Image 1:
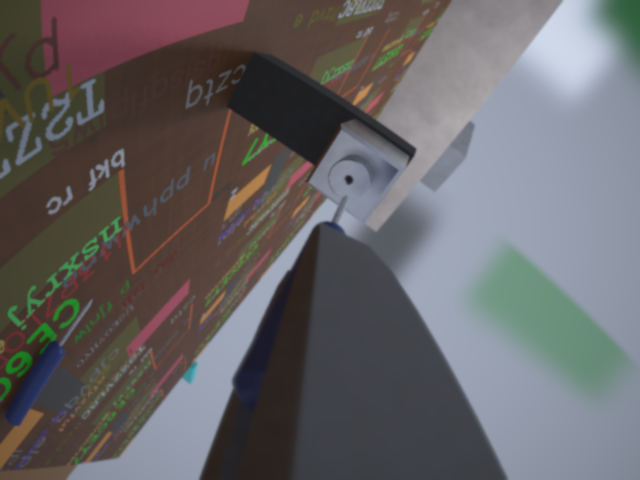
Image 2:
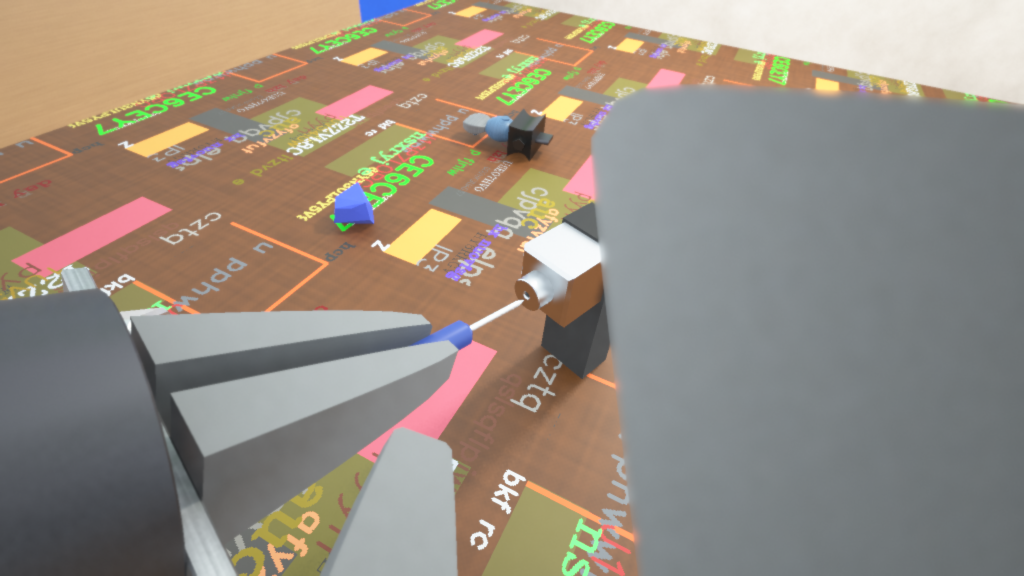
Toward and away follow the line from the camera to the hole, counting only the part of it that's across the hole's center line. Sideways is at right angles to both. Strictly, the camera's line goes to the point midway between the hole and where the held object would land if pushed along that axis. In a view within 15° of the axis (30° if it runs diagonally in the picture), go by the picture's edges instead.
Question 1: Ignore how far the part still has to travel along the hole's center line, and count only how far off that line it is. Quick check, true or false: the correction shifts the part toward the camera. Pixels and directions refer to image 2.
False
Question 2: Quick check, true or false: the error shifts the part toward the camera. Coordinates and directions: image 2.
True
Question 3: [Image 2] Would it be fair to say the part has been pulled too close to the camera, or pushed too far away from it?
pulled
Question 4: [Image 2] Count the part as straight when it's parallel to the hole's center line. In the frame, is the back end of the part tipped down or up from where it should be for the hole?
up
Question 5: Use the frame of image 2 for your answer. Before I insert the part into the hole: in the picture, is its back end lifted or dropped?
Lifted
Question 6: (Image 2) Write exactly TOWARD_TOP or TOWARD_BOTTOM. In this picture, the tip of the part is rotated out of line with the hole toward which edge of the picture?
TOWARD_BOTTOM
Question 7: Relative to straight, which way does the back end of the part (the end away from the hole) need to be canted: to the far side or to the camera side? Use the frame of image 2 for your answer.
Far side
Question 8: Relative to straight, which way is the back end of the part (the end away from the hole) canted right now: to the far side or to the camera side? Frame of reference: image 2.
Camera side
